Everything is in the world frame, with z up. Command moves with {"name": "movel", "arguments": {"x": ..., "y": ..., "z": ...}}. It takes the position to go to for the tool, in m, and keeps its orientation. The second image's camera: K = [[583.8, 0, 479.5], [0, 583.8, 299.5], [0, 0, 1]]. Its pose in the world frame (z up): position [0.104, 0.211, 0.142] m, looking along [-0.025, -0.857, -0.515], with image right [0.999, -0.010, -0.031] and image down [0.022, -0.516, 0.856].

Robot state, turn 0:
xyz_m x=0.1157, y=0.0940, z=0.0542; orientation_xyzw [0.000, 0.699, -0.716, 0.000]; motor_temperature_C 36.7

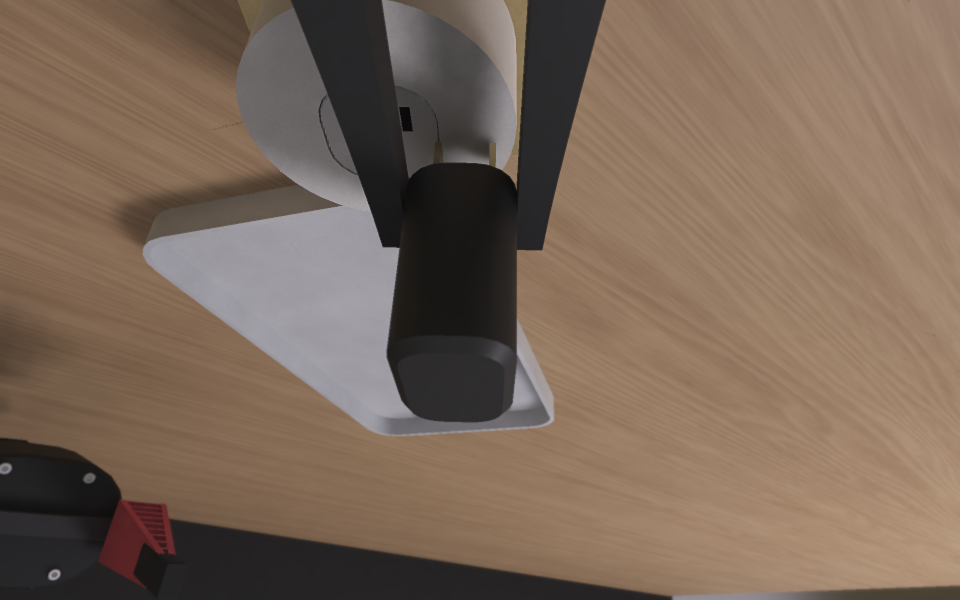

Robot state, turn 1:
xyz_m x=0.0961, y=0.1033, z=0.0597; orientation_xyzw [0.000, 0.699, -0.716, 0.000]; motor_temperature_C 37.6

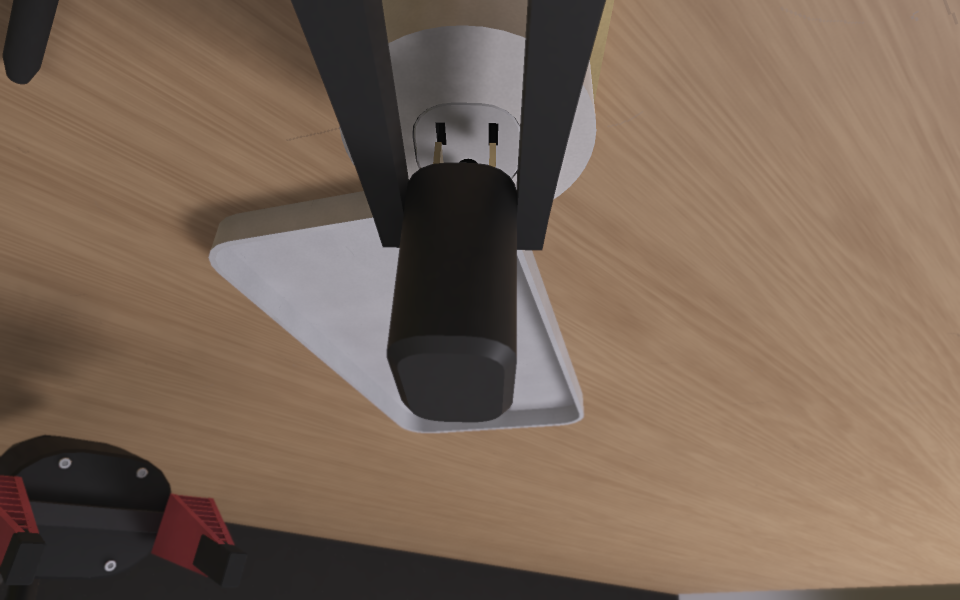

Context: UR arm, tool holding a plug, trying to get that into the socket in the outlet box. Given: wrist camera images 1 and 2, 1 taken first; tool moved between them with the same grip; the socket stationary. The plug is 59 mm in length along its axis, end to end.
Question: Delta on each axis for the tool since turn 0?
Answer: x=-0.0196, y=0.0093, z=0.0055

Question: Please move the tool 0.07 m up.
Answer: {"name": "movel", "arguments": {"x": 0.0961, "y": 0.1033, "z": 0.1297}}

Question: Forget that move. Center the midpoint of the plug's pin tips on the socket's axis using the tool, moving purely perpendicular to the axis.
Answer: {"name": "movel", "arguments": {"x": 0.0961, "y": 0.1033, "z": 0.0597}}
